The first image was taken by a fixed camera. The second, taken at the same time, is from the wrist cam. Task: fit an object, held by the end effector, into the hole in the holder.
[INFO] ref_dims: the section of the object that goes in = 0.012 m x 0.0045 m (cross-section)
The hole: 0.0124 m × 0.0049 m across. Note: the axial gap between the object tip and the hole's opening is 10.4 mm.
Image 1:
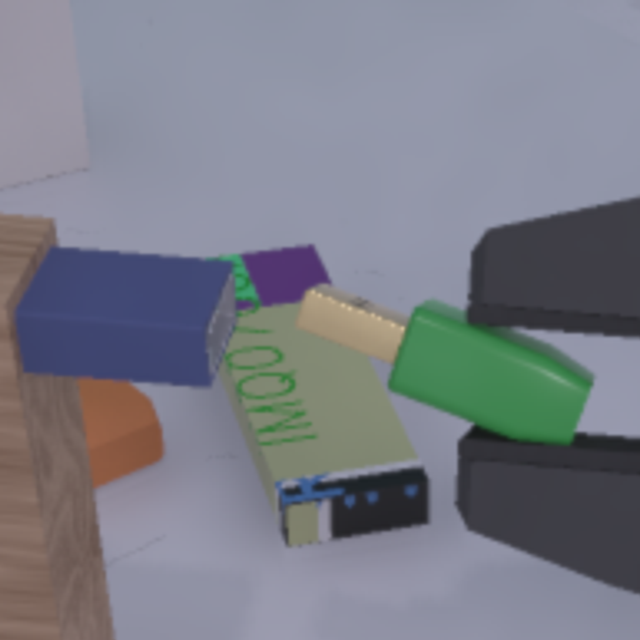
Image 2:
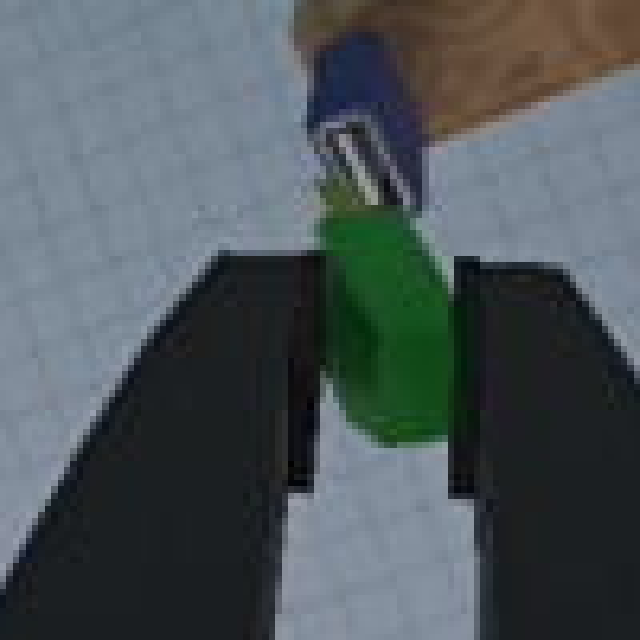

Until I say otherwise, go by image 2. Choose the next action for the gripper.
Tilt the object's rear end 16.3° left and 2.3° away from the camera, pivoting on its tip. Twist it 26.5° counterclockwise, as seen from its rear end. Move the object 3.1 mm right and 2.0 mm towards the camera. Then push it straight in.
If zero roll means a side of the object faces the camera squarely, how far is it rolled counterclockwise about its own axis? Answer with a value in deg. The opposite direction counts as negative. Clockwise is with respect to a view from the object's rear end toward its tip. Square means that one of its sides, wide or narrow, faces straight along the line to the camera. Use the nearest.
-25.1
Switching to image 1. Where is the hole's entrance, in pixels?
[221, 323]
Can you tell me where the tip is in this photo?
[308, 304]
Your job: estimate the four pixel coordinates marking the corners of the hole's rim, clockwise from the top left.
[231, 277], [234, 314], [211, 370], [207, 333]
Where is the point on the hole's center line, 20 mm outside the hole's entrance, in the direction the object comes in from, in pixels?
[393, 338]
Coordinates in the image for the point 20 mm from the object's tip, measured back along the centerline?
[473, 367]
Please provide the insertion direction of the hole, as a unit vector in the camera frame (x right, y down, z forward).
[-0.99, -0.09, 0.05]
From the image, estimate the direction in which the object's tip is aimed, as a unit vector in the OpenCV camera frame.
[-0.93, -0.35, -0.06]
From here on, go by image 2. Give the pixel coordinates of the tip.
[331, 227]
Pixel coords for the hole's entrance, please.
[364, 169]
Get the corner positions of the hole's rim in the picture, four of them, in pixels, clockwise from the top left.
[321, 132], [361, 115], [407, 206], [368, 221]
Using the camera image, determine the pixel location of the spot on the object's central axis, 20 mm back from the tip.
[378, 318]
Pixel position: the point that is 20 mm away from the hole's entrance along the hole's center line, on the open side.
[358, 257]
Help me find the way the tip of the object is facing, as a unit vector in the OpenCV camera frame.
[-0.29, -0.41, 0.87]
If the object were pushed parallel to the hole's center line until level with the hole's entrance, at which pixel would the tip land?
[336, 183]
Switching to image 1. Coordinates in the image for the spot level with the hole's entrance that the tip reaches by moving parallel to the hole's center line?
[218, 296]
